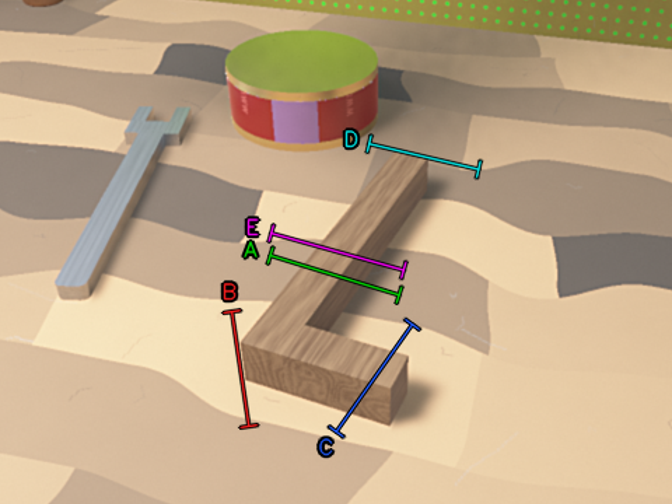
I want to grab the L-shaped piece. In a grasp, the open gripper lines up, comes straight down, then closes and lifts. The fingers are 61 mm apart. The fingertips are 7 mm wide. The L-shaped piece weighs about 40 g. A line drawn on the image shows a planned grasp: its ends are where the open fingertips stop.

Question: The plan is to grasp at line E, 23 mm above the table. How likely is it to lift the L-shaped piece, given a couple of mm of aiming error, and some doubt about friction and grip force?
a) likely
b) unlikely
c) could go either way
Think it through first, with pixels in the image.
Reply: Open fingertips: [271, 233] and [403, 270]
Way in: clear.
Between the pads: nothing. They close 3 mm short of it.
Answer: b
